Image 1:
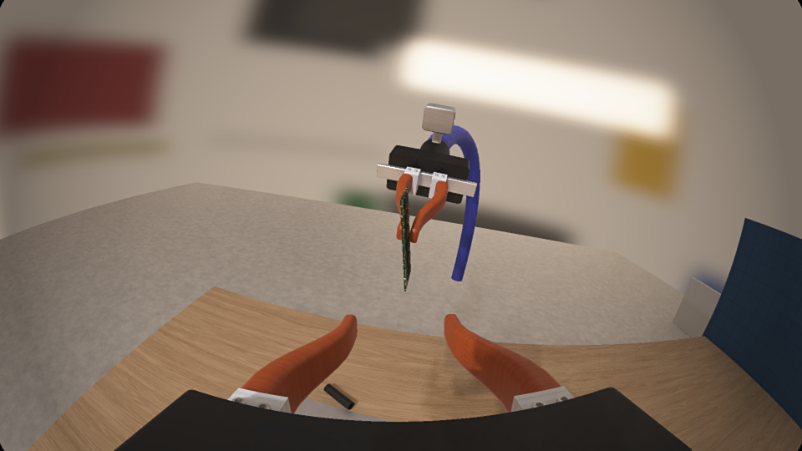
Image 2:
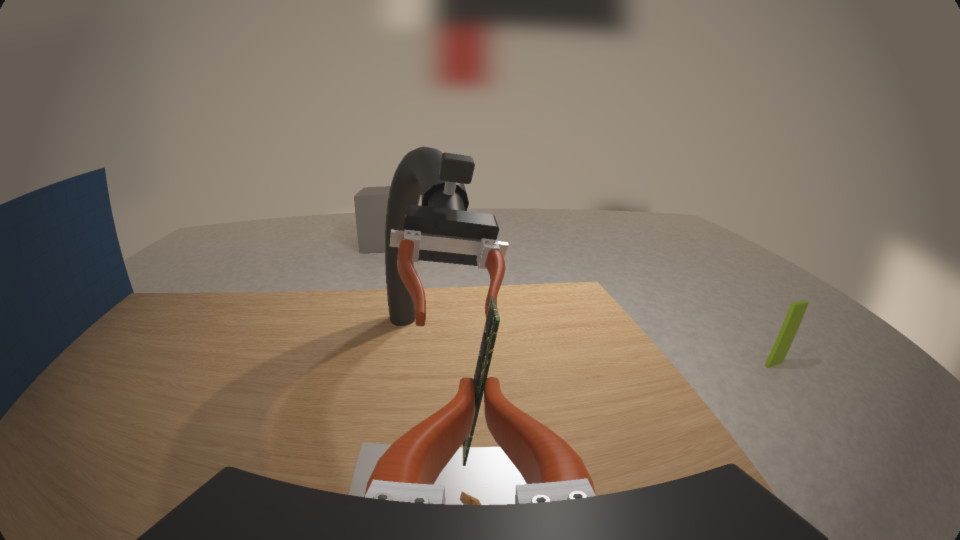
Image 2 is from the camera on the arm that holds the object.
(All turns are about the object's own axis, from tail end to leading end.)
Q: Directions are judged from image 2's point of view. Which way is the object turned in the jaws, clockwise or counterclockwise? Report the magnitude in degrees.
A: 11 degrees clockwise
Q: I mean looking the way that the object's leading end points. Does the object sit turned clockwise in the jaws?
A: yes
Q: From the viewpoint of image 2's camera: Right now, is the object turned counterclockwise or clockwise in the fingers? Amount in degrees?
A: 11 degrees clockwise
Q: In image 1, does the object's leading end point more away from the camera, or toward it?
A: toward
